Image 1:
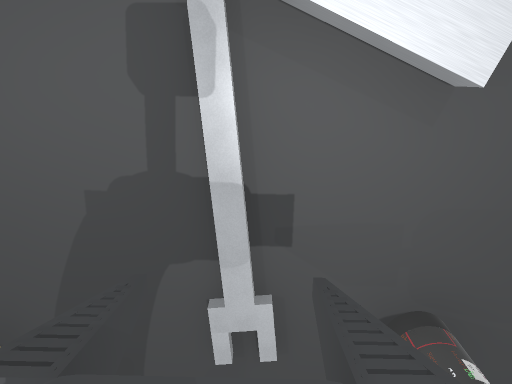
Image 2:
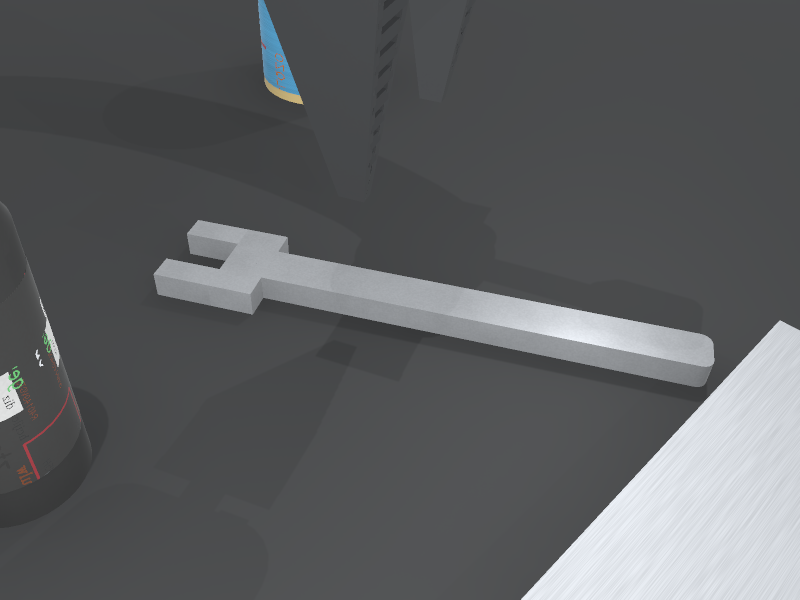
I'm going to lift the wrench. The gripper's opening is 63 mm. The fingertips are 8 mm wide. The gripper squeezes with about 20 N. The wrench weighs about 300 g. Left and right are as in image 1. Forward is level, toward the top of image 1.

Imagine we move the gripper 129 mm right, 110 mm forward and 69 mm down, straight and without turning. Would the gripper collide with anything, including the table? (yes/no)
yes
